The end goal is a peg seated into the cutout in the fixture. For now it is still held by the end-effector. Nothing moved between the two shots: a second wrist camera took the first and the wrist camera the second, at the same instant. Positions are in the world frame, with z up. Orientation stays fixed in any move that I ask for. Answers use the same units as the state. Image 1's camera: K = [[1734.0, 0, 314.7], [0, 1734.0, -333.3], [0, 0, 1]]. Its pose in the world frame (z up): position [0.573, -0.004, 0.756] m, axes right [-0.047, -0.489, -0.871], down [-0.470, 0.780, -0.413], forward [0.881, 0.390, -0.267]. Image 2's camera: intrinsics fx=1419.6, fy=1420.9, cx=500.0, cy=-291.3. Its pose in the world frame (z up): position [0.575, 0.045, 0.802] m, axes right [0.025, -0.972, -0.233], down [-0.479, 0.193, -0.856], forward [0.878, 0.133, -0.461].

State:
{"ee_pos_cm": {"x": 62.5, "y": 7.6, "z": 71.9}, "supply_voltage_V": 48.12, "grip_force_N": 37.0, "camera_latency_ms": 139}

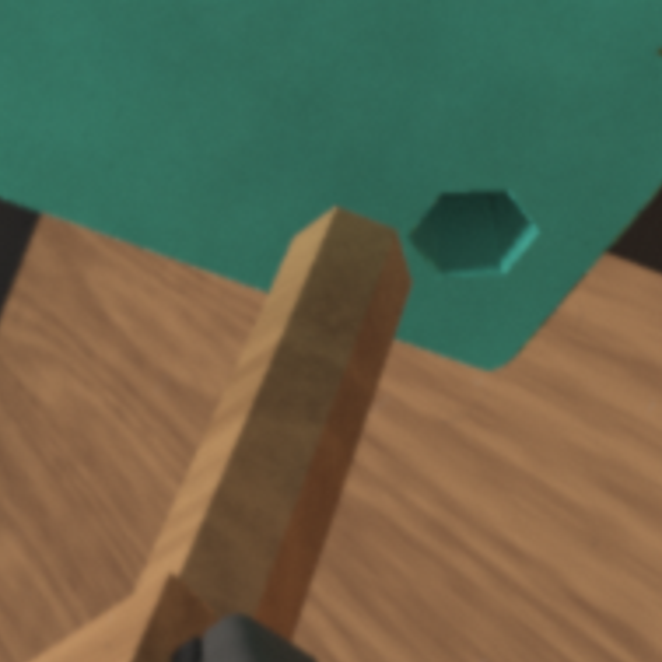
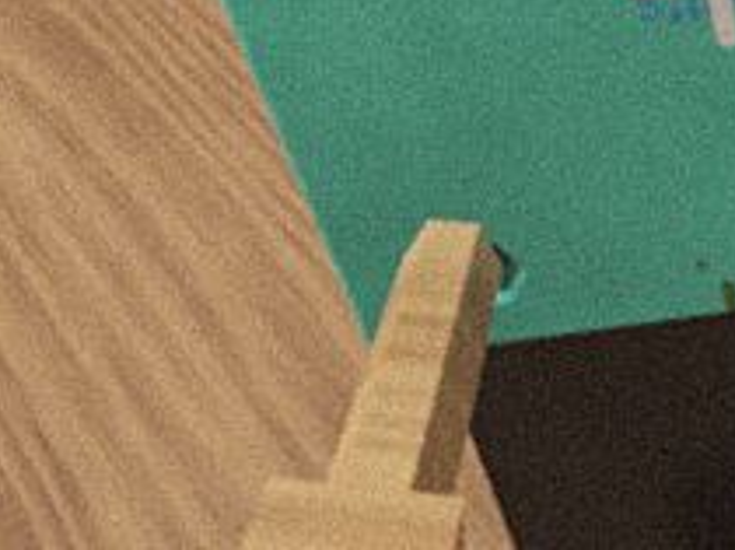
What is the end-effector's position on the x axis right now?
62.5 cm
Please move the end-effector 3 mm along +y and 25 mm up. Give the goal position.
{"x": 62.5, "y": 7.9, "z": 74.4}
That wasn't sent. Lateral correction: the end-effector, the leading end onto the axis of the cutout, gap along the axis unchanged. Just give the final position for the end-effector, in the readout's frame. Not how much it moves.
{"x": 62.5, "y": 7.7, "z": 70.7}
